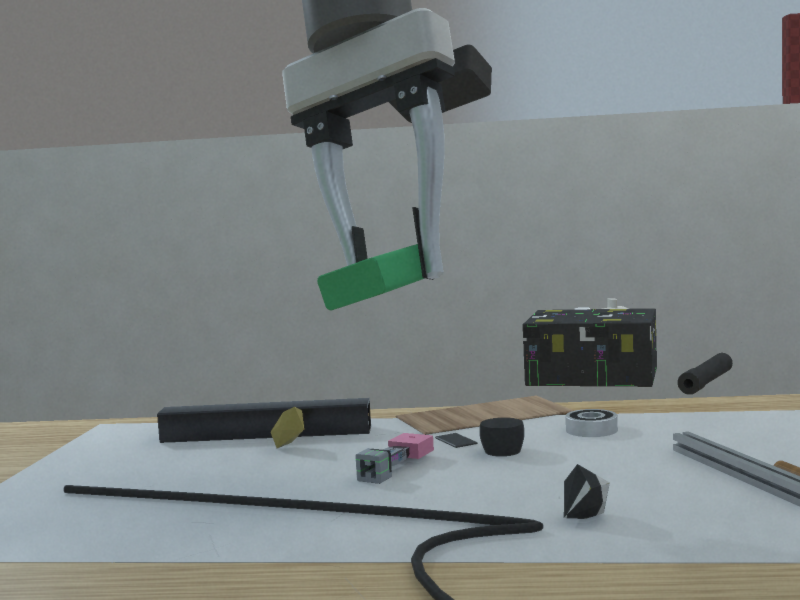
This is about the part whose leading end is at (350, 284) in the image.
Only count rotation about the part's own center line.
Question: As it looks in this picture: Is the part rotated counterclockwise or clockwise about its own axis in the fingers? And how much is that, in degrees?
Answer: Counterclockwise, 2.7°
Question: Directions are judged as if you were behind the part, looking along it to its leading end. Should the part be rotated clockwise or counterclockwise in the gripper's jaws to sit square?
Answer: Counterclockwise
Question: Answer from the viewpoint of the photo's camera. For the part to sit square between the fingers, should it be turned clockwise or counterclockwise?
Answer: Clockwise
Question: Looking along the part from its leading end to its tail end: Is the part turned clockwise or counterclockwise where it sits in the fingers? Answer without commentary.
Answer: Counterclockwise
